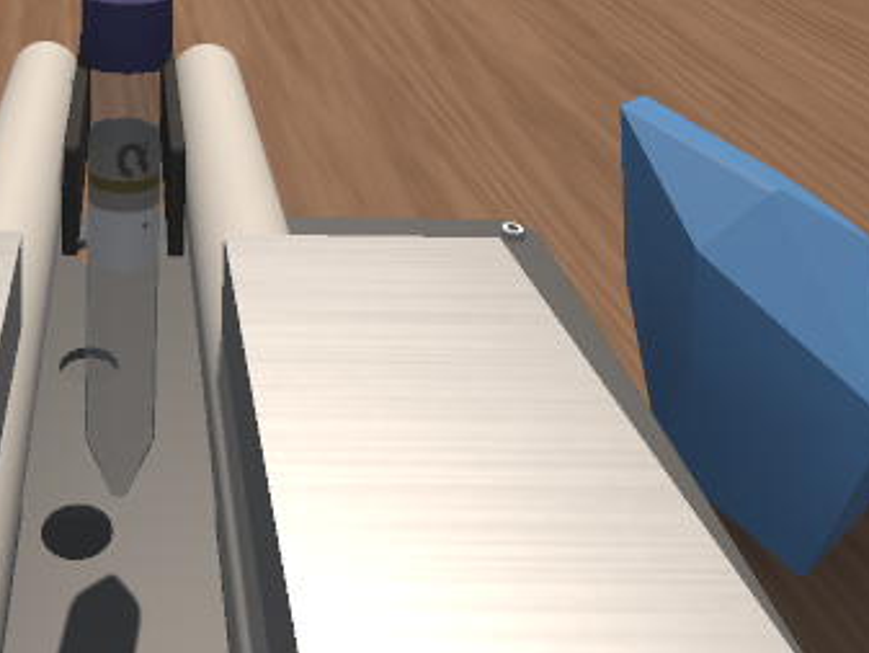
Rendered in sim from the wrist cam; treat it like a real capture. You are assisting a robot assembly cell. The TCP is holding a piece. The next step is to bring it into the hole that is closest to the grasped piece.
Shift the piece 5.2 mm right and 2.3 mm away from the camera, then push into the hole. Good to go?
No. That move goes the wrong way. Tilt the piece's upper end 5° toward the camera, pivoting on its tip. Move the piece 5.2 mm left and 2.3 mm away from the camera. Then guide it straight in.
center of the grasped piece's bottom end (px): (118, 491)
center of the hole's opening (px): (77, 531)
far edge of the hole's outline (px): (77, 504)
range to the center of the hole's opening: 16.8 cm
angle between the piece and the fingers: 90°
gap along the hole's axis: 8.0 mm
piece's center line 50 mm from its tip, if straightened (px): (124, 120)
